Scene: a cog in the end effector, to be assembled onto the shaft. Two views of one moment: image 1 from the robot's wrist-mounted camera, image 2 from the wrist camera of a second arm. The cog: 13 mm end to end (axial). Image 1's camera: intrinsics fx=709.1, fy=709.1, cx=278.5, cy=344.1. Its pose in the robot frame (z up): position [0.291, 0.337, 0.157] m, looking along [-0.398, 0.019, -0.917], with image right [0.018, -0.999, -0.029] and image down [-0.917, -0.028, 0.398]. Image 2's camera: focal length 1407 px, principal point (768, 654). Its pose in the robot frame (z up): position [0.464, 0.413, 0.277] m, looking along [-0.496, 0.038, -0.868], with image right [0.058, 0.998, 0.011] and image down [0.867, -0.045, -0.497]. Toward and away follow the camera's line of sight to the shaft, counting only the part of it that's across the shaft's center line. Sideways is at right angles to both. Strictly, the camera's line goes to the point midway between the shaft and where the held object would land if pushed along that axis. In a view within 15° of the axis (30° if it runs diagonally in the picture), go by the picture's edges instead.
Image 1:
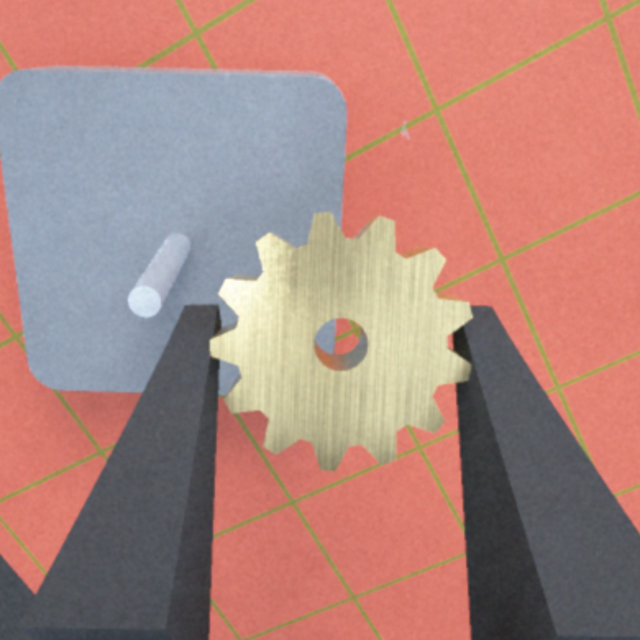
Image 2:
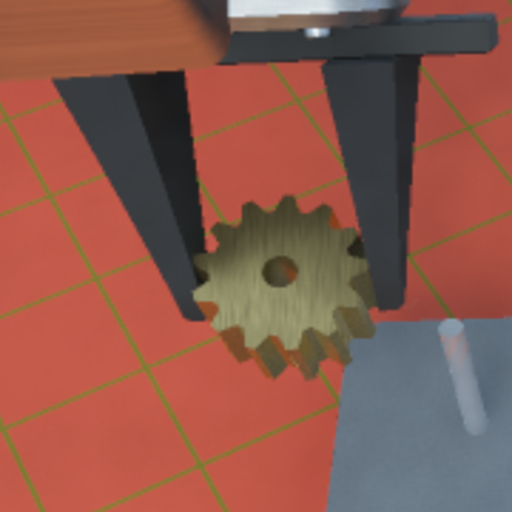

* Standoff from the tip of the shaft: 6.7 mm
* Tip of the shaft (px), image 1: (144, 301)
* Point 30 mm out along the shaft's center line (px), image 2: (422, 219)
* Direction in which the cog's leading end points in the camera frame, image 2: [-0.05, 0.26, 0.96]
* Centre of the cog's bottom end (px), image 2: (298, 305)
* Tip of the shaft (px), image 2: (450, 327)
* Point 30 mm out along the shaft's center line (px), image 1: (94, 387)
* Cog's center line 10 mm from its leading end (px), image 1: (339, 341)
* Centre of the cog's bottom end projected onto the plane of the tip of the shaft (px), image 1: (335, 315)
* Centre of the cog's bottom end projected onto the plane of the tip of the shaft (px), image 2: (307, 327)

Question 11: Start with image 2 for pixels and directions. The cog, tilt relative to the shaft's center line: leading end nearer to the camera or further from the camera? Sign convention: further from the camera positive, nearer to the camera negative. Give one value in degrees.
+15
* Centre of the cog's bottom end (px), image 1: (337, 331)
